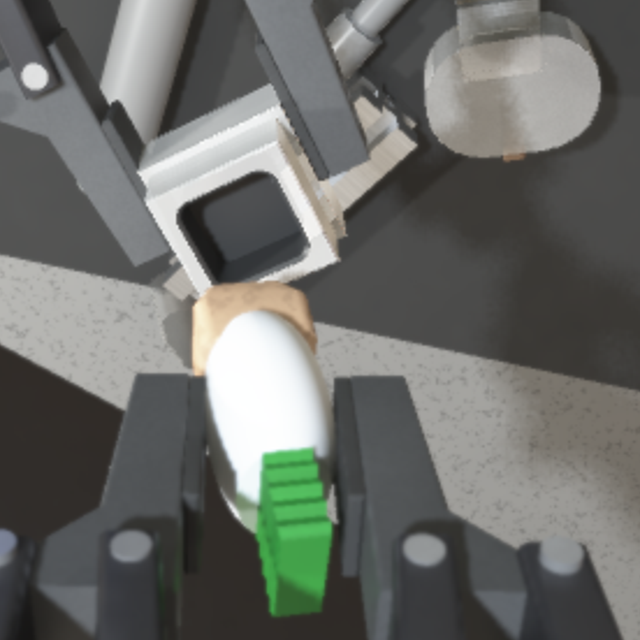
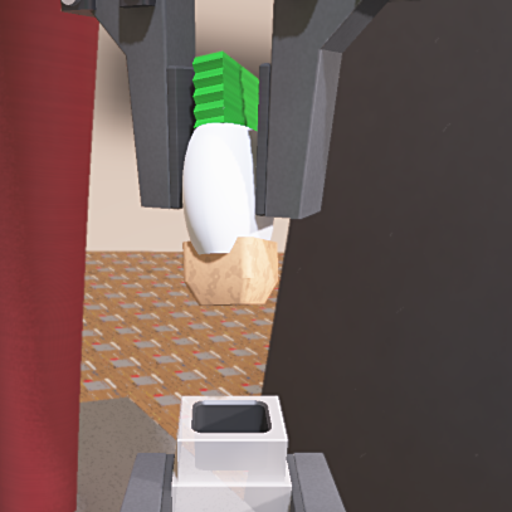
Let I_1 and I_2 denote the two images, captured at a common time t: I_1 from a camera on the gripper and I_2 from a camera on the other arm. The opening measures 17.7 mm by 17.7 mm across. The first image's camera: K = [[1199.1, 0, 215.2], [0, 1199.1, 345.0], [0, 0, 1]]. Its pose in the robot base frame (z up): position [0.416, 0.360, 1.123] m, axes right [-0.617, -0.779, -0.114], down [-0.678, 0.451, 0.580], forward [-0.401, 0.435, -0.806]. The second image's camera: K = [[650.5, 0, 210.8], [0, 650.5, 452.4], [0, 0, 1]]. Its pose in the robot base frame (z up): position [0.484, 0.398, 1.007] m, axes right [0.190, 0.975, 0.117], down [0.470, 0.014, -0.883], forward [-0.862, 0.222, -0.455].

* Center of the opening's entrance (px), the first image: (243, 232)
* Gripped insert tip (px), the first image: (243, 310)
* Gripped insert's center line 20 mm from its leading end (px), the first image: (264, 408)
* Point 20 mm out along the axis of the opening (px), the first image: (243, 288)
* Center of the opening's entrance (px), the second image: (230, 416)
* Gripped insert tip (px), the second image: (231, 304)
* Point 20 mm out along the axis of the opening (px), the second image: (232, 337)
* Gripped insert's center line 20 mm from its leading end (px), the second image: (230, 211)
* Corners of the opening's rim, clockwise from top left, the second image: (195, 401), (264, 401), (269, 432), (194, 432)
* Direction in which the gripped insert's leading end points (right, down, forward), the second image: [0.02, 0.98, 0.20]
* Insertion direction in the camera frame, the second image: [0.00, 0.88, 0.48]
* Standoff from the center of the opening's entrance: 27.8 mm
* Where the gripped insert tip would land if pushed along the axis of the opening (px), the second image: (230, 416)
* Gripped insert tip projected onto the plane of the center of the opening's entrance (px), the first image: (243, 230)

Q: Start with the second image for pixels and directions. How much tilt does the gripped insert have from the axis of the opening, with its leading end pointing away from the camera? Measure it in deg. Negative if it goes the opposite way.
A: -17

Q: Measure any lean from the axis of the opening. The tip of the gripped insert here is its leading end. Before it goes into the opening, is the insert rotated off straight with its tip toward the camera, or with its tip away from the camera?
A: It's rotated with its tip toward the camera.

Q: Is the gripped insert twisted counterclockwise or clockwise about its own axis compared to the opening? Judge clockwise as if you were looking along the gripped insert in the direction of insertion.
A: Clockwise

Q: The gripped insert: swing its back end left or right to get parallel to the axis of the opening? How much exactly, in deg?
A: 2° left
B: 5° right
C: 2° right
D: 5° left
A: C
